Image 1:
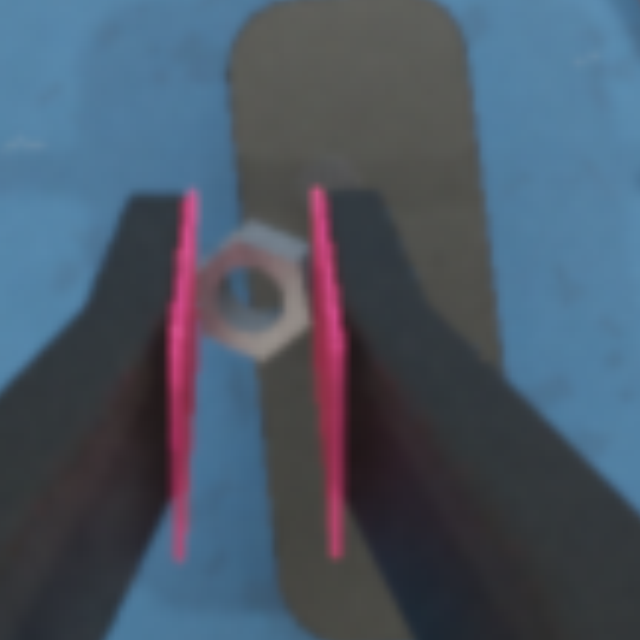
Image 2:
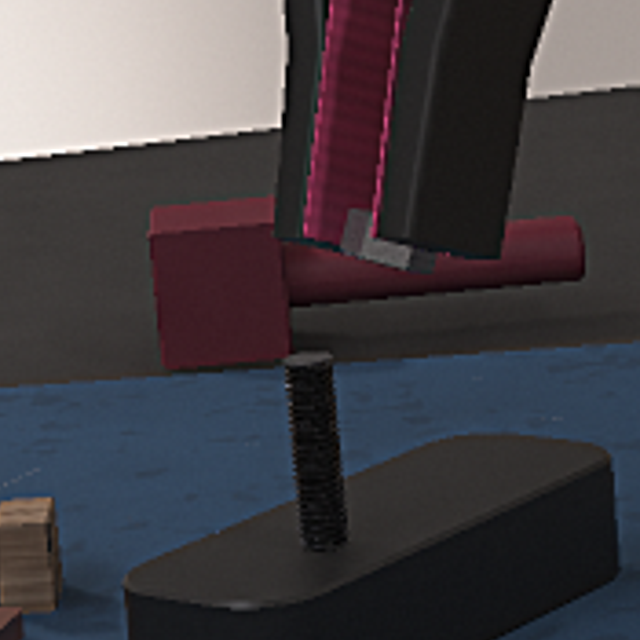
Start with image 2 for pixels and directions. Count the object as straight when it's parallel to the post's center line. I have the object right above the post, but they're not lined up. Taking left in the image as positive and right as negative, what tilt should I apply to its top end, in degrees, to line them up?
20°
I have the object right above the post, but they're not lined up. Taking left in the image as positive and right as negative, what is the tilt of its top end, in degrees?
-20°
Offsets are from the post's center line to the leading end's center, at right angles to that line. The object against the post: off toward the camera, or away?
away
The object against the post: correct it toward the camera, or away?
toward the camera
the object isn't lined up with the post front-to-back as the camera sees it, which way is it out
back, away from the camera
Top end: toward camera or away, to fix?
toward
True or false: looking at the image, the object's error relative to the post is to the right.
True
